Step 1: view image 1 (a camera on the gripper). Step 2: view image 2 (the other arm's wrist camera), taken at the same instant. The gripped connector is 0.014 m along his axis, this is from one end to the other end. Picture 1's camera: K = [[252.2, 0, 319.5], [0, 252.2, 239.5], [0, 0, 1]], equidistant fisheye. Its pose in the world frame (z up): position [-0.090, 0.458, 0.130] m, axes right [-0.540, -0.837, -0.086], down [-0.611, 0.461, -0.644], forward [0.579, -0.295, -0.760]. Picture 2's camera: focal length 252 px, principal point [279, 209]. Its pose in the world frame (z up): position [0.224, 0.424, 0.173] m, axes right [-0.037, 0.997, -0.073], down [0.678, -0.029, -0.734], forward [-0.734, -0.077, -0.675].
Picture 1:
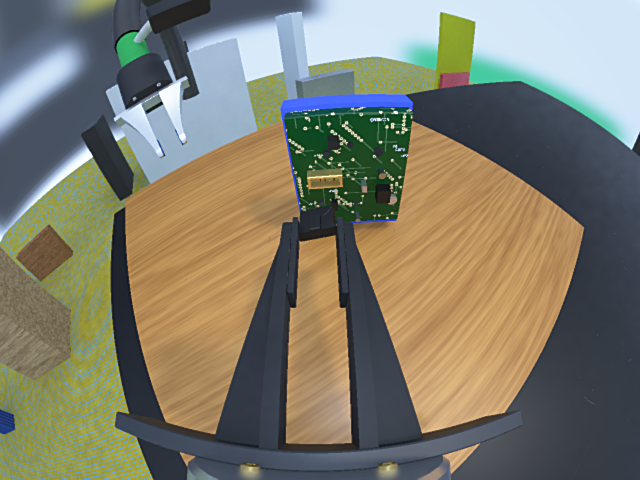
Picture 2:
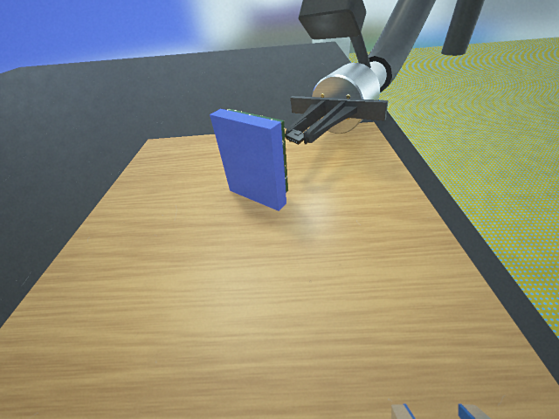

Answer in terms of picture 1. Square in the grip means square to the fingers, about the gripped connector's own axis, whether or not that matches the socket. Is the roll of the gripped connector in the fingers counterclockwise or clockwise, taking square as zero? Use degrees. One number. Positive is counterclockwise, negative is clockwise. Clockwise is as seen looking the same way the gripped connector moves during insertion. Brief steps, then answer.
Across its leading end, its midline runs from [301, 214] to [333, 208]
Square in the fingers, that would run from [300, 211] to [334, 211]
So it's rolled about 16° counterclockwise
Answer: 16

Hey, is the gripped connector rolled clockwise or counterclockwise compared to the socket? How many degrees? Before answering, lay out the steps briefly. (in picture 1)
Across its leading end, its midline runs from [301, 214] to [333, 208]
Matched to the socket, that would run from [301, 212] to [334, 210]
So it's rolled about 11° counterclockwise
Answer: counterclockwise, 11°
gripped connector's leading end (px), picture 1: [317, 211]
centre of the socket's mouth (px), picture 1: [325, 182]
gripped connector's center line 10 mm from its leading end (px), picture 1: [317, 227]
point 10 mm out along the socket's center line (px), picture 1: [325, 194]
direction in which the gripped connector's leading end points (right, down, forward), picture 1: [-0.01, -0.76, 0.65]
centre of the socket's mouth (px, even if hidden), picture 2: [276, 150]
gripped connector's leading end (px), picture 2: [292, 140]
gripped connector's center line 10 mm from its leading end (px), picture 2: [297, 135]
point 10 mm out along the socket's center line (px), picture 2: [281, 146]
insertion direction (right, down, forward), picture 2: [-0.57, 0.59, -0.58]
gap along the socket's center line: 23.6 mm
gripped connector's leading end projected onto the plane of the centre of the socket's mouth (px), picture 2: [279, 150]
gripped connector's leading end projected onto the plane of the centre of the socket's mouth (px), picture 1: [317, 181]
